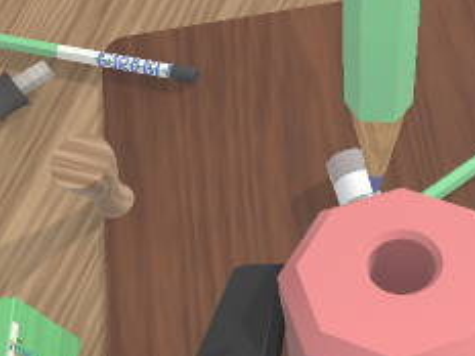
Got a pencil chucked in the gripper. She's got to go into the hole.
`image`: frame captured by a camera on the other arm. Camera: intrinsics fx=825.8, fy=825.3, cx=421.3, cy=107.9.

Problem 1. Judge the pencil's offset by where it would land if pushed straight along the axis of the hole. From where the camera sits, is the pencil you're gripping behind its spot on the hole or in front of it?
Behind
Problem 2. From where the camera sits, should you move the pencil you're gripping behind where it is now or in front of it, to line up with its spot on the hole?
In front
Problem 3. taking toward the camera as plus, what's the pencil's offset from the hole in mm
-2.4 mm
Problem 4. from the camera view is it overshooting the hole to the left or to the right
to the left
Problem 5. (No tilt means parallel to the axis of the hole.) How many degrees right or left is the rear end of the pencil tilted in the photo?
2° right.
